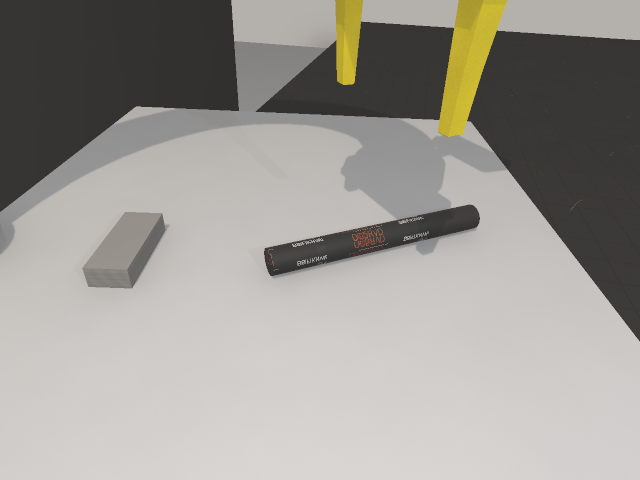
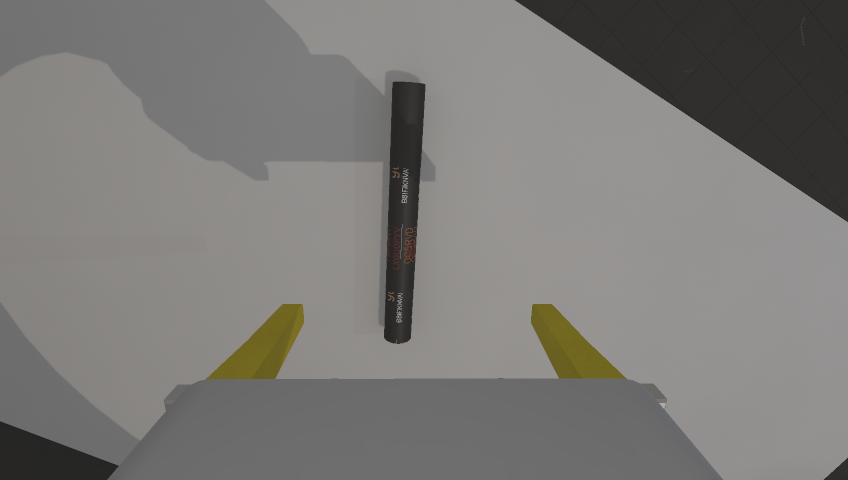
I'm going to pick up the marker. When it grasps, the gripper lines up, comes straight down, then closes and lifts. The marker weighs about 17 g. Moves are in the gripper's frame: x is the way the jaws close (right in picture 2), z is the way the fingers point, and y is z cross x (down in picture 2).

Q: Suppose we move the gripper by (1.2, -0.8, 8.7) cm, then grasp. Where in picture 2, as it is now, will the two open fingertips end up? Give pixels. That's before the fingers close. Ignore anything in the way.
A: (368, 224) and (511, 225)

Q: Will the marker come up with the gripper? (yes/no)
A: yes

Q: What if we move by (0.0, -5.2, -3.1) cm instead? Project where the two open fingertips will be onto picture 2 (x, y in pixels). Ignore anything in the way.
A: (246, 175) and (588, 177)

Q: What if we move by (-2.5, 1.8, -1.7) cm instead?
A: (213, 387) and (461, 386)

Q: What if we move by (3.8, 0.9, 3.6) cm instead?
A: (415, 291) and (593, 292)

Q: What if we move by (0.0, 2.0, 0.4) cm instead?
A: (312, 356) and (525, 356)
